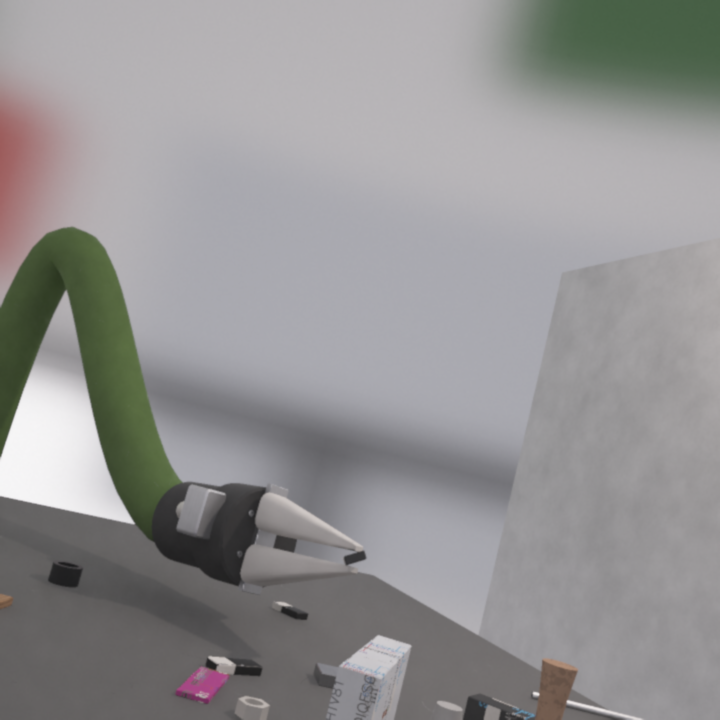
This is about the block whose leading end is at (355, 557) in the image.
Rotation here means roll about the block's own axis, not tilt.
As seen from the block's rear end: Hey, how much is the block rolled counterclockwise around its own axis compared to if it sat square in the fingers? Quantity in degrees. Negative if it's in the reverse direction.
-30.2
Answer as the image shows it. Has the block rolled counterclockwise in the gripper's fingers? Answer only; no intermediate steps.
Yes
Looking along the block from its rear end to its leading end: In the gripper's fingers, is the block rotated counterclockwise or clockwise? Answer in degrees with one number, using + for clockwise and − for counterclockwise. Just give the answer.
30.2
